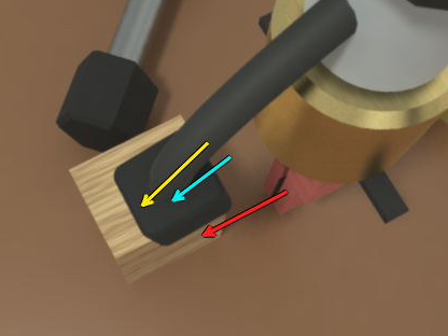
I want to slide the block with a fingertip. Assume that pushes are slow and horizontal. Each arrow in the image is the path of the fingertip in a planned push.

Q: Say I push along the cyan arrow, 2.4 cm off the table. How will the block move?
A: It slides along with almost no turn.
